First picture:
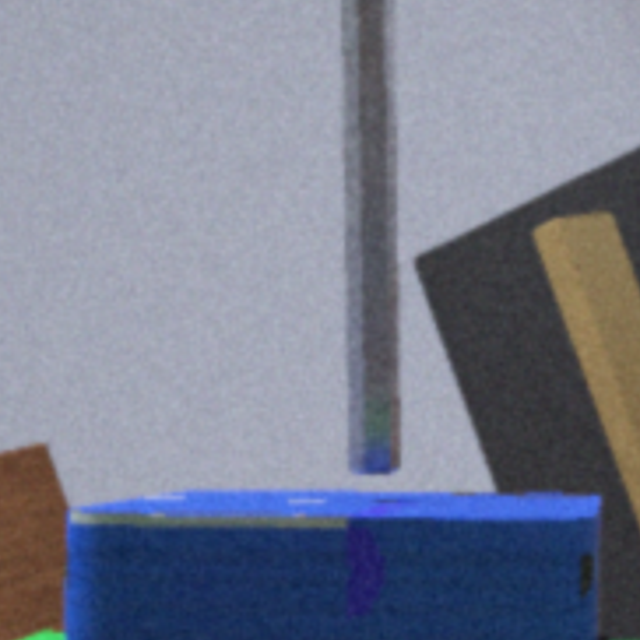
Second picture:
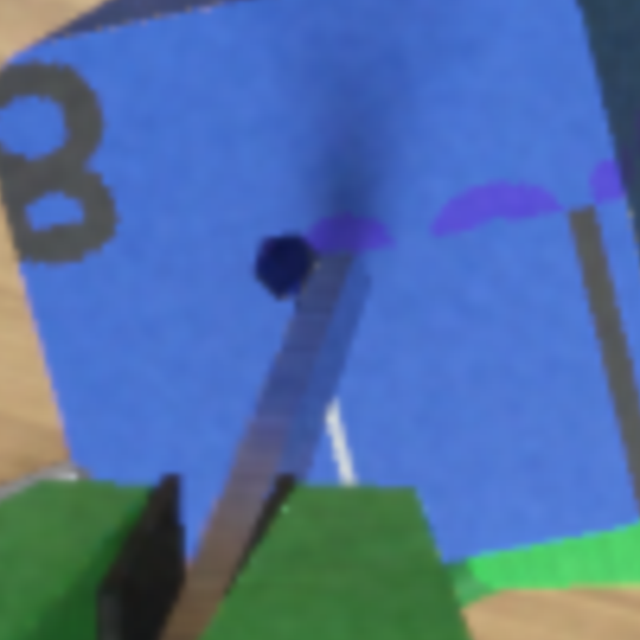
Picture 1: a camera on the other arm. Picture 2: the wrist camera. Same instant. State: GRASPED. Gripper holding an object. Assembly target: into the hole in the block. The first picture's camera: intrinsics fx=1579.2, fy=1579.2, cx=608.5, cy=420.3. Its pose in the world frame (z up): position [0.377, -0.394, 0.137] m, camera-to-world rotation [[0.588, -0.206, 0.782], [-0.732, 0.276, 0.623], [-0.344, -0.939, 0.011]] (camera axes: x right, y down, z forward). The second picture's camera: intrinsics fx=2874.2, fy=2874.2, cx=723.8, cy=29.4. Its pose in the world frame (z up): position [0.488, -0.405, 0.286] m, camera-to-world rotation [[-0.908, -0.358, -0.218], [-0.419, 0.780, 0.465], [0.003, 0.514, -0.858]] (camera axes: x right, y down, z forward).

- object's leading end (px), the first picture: (375, 471)
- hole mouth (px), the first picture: (392, 501)
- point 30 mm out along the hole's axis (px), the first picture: (397, 139)
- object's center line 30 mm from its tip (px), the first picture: (369, 94)
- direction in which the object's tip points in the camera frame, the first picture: [0.00, 0.99, 0.11]
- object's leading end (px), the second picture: (338, 280)
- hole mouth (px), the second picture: (287, 266)
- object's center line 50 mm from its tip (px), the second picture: (232, 563)
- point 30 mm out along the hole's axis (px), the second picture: (161, 416)
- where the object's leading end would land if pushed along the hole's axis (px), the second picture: (347, 269)
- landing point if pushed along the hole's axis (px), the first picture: (374, 503)

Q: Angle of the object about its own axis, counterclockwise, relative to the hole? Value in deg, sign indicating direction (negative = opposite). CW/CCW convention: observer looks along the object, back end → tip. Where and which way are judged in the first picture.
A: -13.5

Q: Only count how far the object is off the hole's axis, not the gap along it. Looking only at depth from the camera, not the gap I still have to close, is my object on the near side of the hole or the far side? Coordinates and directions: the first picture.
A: It's on the near side.

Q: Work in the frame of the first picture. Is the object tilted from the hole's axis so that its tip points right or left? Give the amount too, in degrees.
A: right, 1.5°

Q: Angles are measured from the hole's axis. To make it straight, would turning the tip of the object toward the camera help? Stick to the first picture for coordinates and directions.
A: Yes

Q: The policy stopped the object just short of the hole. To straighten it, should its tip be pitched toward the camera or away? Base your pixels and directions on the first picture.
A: Its tip should be pitched toward the camera.

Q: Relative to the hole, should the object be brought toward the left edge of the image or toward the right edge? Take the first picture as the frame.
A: It should be brought toward the right edge.

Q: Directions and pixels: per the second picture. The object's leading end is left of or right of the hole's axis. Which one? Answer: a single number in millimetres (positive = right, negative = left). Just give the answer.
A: 3.8

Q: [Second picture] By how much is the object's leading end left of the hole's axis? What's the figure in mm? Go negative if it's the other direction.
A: -3.8

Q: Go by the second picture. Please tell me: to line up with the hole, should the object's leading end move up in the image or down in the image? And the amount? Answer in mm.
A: up, 0.1 mm
